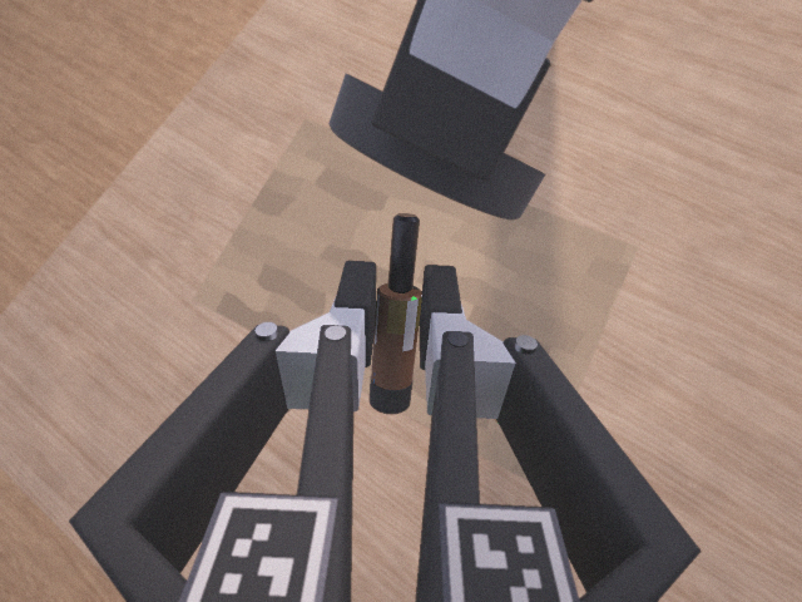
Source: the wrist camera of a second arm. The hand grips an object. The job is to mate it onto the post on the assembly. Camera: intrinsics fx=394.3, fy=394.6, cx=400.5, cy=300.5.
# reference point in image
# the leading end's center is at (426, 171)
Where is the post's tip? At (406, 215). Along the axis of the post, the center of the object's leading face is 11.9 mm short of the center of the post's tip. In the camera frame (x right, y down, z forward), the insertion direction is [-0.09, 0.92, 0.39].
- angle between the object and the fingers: 0 degrees
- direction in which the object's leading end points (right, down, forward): [-0.41, 0.81, 0.41]
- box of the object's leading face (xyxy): [327, 125, 518, 221]
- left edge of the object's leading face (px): (330, 125)
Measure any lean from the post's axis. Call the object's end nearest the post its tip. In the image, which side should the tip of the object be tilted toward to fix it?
Right
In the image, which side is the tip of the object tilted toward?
Left
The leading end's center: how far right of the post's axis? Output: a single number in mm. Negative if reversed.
4.1
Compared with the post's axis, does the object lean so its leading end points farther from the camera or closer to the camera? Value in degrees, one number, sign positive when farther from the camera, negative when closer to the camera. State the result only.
2
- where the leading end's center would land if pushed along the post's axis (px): (421, 217)
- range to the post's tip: 11.2 cm
